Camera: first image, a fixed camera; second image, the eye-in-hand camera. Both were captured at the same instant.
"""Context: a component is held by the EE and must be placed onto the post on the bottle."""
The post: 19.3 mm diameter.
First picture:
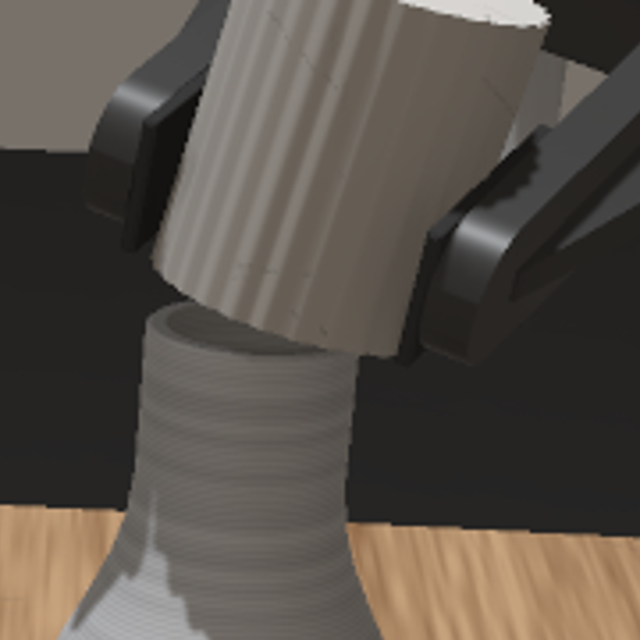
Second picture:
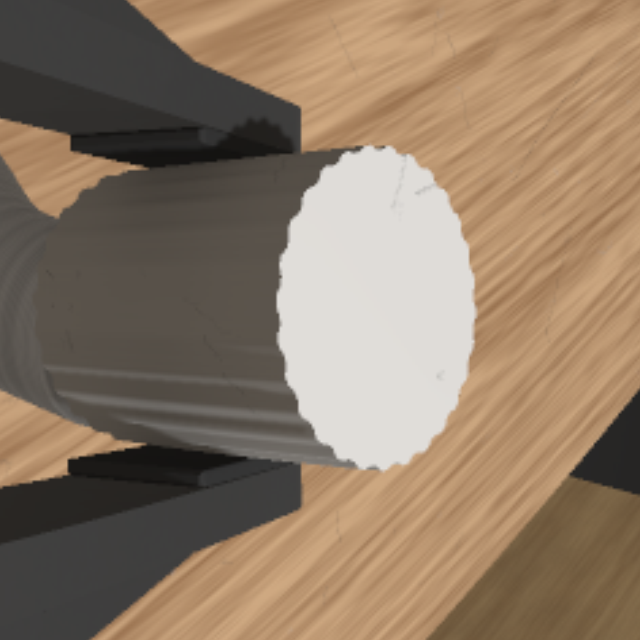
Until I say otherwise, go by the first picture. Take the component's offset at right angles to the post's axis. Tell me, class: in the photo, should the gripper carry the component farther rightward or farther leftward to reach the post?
It should carry it farther leftward.
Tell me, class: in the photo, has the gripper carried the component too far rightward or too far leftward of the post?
It has carried it too far rightward.
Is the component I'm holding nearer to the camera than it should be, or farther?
It's nearer than it should be.
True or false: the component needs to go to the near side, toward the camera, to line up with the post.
False
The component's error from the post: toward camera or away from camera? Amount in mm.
Toward camera, 1.4 mm.
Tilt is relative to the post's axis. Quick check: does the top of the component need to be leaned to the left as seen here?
Yes.
